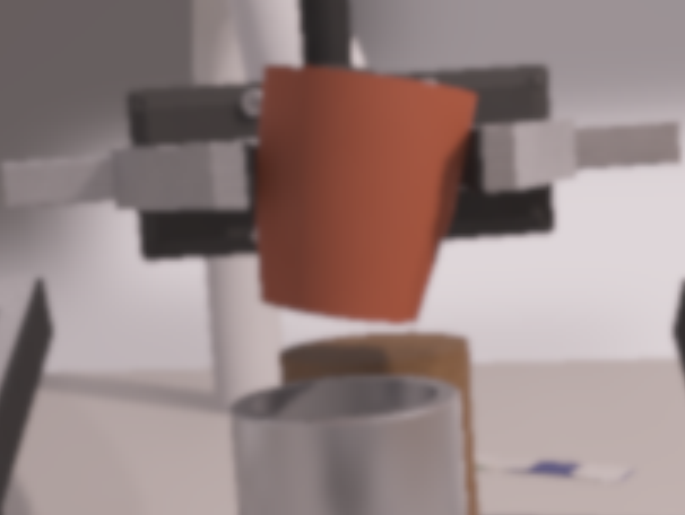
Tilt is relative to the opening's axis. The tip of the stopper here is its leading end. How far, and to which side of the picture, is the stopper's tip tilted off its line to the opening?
11° to the left
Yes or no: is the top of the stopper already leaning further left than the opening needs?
no
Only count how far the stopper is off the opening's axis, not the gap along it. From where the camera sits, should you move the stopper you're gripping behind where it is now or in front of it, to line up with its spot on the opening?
Behind
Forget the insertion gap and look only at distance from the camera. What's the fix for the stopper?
Move it away from the camera.
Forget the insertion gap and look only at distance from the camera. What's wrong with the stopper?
Too close to the camera.
